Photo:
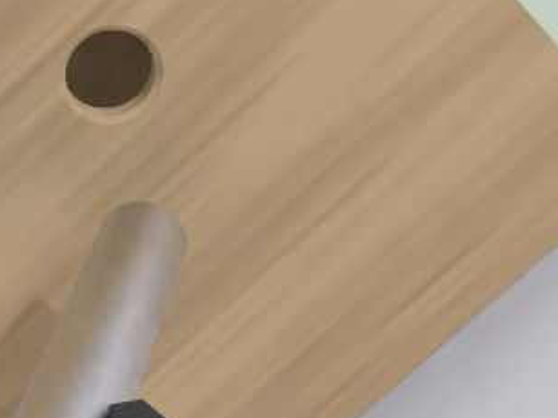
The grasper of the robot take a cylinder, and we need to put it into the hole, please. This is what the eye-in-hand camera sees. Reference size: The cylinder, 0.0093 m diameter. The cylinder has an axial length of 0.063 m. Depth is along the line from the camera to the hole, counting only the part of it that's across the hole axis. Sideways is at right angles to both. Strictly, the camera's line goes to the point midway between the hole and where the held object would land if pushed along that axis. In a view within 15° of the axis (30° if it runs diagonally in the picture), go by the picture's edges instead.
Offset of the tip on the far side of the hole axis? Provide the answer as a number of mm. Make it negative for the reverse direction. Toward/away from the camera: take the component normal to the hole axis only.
14.1
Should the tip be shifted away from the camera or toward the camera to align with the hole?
toward
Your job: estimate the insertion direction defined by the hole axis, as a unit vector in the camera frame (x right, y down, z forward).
[-0.13, -0.34, 0.93]
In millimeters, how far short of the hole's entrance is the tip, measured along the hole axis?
10.5 mm
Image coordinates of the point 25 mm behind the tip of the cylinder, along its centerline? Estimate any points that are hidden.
(83, 387)
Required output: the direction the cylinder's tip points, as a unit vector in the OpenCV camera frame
[0.26, -0.46, 0.85]
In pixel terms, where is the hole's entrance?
(111, 75)
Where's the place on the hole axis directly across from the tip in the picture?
(128, 110)
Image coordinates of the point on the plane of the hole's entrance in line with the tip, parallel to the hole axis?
(127, 198)
